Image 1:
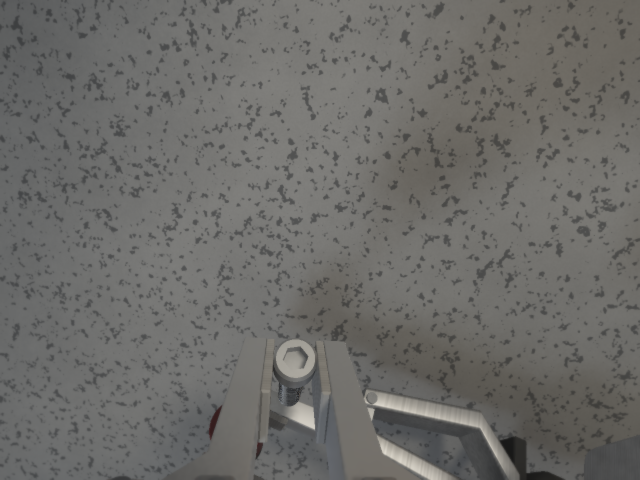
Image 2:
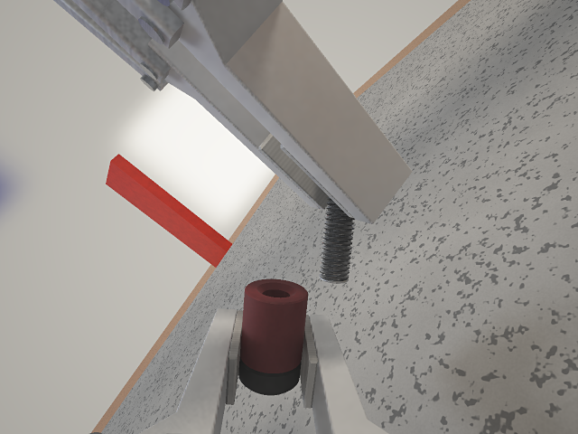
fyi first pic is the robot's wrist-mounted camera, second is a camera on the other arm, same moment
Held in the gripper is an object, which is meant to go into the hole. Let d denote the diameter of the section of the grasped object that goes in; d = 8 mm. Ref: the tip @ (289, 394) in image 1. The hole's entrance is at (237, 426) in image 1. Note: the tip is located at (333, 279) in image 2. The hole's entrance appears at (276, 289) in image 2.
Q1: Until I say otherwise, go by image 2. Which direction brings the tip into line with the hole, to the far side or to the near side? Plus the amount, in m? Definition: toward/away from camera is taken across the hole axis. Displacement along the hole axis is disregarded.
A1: Far side, 0.0109 m
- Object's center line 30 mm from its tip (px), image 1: (294, 364)
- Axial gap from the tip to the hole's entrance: 0.0090 m
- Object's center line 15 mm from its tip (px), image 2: (339, 222)
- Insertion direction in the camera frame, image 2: [-0.09, 0.98, 0.16]
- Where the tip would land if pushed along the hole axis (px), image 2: (329, 311)
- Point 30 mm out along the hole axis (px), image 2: (285, 190)
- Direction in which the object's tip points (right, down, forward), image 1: [-0.12, 0.61, 0.78]

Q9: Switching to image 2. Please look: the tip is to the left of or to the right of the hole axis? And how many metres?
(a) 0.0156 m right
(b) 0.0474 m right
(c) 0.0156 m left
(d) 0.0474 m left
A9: a

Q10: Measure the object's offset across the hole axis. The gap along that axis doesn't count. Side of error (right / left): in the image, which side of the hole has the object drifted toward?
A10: Right
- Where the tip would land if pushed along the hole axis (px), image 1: (287, 402)
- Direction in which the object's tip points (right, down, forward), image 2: [-0.08, 0.99, 0.14]
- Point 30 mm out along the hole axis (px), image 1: (234, 403)
